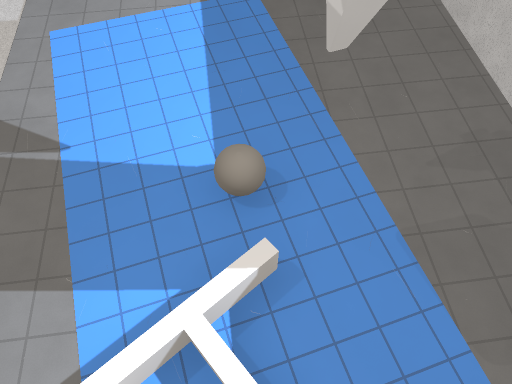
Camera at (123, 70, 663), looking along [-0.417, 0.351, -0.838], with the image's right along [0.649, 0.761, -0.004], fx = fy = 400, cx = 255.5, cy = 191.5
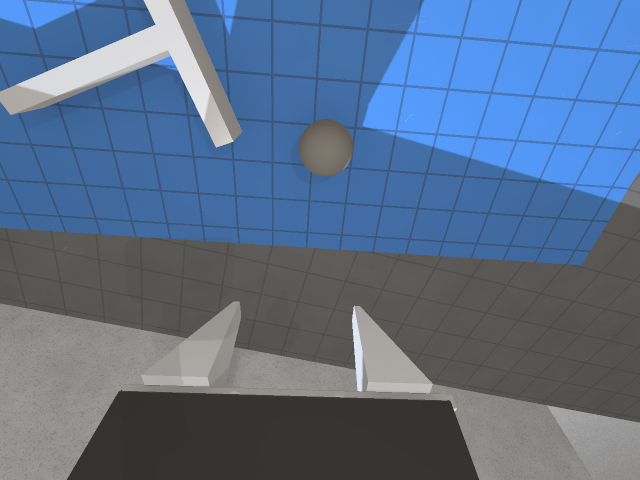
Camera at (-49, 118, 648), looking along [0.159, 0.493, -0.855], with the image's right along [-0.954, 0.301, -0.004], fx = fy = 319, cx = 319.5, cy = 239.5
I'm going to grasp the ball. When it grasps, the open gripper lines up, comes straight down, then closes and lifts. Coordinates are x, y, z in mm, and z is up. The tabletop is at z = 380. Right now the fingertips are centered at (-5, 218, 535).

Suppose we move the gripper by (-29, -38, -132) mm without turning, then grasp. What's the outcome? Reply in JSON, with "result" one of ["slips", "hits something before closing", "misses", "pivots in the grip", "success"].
{"result": "success"}
